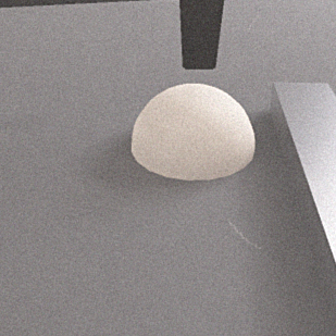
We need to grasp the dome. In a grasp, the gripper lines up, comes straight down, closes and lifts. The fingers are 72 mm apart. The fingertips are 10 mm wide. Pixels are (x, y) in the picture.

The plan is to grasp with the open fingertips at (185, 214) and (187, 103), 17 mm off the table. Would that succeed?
No
